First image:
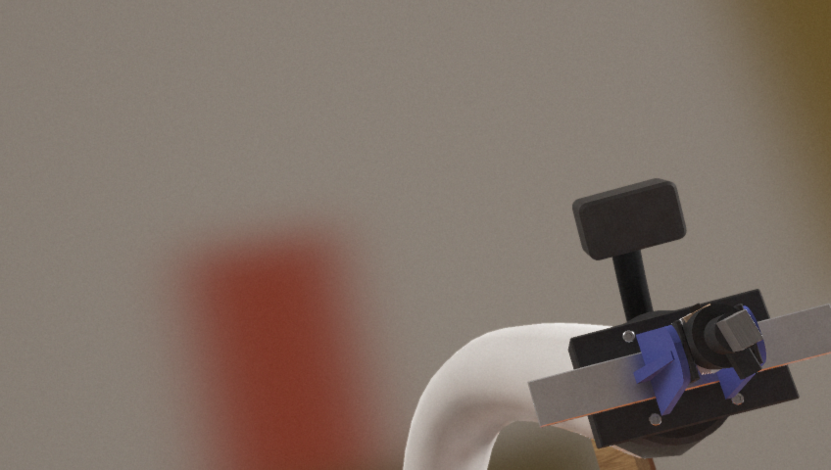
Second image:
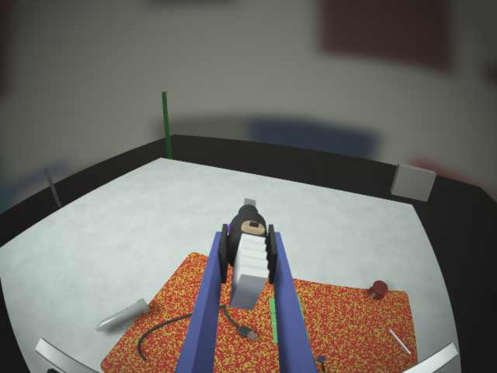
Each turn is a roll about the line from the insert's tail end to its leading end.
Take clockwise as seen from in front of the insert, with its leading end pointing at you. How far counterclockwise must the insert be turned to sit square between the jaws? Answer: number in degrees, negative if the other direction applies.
-13
